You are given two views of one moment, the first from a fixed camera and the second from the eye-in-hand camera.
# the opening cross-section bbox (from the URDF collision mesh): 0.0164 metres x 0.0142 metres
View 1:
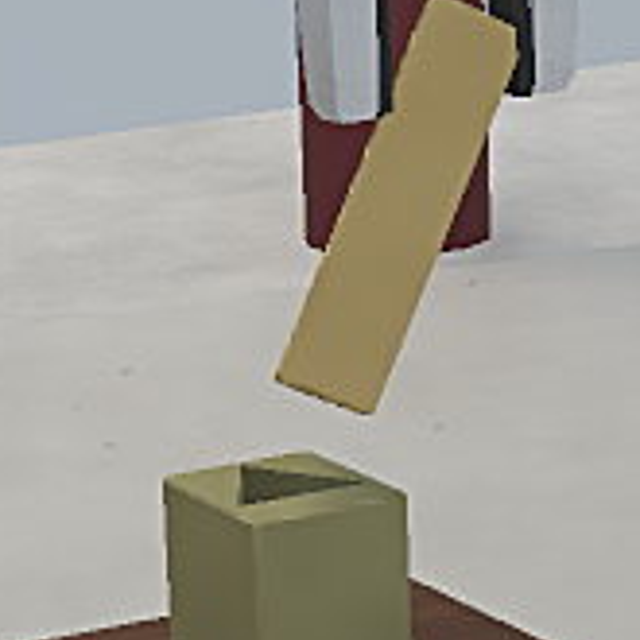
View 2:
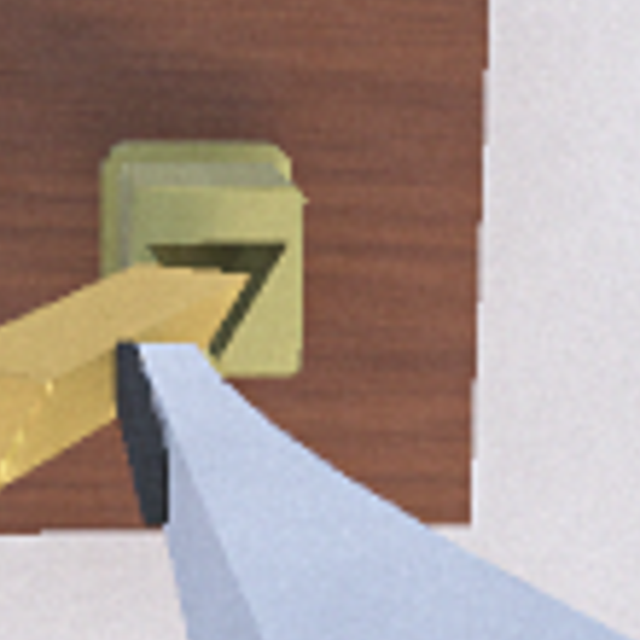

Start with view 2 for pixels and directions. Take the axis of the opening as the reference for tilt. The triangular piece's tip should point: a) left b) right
a
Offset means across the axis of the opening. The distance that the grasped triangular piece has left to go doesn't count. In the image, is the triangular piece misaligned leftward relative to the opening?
Yes
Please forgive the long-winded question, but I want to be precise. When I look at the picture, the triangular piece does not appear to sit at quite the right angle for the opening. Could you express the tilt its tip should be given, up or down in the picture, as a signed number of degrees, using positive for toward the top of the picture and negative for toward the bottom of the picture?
-2°
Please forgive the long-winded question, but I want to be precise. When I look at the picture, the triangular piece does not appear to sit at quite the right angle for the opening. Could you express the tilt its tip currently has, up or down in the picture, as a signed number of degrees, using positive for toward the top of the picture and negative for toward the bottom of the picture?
+2°
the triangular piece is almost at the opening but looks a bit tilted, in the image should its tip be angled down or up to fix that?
its tip should be angled down.
